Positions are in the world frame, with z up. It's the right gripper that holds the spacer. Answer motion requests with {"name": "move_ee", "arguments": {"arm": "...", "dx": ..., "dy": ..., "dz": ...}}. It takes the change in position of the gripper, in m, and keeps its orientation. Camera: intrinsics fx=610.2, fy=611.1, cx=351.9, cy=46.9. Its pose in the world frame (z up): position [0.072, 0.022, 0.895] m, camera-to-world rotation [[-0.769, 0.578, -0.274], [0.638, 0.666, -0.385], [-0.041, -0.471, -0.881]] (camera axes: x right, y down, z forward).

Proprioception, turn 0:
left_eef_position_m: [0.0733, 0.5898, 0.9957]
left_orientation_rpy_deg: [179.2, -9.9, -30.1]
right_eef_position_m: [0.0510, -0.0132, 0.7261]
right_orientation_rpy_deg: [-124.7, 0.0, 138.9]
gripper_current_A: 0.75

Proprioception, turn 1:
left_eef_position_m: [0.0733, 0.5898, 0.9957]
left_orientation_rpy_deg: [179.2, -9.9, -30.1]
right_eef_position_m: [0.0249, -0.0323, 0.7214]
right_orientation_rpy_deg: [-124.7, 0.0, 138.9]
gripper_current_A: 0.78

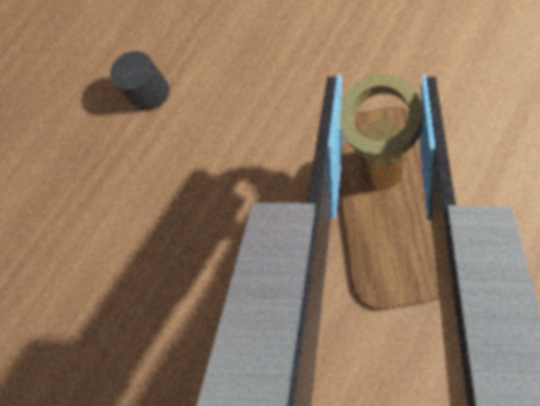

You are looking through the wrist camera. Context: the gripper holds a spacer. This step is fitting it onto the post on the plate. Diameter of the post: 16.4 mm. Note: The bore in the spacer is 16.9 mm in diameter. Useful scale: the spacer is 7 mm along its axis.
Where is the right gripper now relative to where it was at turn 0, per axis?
[-0.0261, -0.0191, -0.0047]
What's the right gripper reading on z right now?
0.7214 m
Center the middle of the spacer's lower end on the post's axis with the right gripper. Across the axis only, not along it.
{"name": "move_ee", "arguments": {"arm": "right", "dx": -0.0018, "dy": -0.0022, "dz": 0.0000}}
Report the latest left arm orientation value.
[179.2, -9.9, -30.1]
